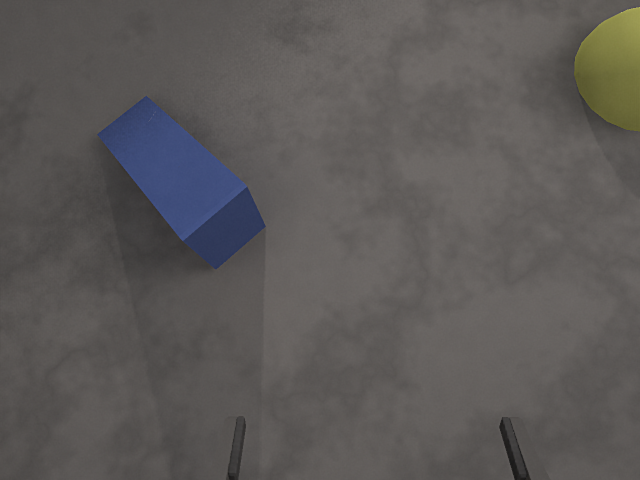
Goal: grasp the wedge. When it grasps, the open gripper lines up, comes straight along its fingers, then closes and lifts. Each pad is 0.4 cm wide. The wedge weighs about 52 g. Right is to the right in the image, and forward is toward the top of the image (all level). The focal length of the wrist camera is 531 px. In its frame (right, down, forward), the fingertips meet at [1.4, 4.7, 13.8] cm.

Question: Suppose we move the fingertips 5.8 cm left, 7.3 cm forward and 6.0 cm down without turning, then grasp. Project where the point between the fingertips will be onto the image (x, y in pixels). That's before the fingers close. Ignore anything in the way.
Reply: [213, 217]

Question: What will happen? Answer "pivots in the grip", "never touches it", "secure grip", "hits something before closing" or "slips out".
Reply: secure grip
